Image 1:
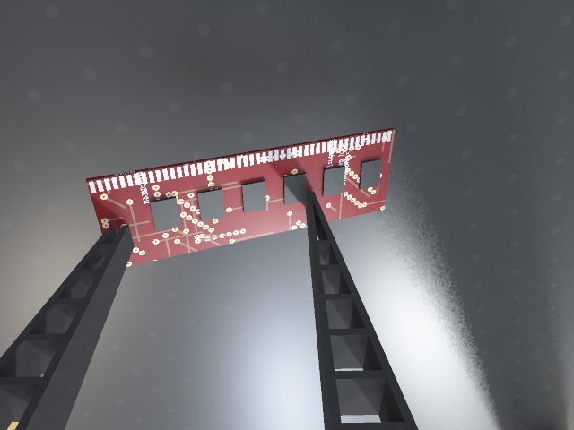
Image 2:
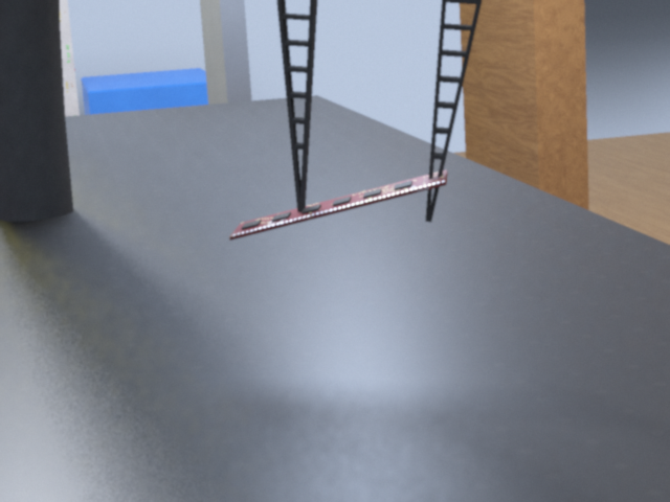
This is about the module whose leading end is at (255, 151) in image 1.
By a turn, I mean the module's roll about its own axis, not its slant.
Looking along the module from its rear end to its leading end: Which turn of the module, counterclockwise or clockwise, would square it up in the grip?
counterclockwise
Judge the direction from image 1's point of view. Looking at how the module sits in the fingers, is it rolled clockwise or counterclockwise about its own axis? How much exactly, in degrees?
counterclockwise, 19°
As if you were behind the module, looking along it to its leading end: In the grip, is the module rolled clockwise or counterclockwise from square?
clockwise
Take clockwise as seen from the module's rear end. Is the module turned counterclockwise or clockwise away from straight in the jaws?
clockwise
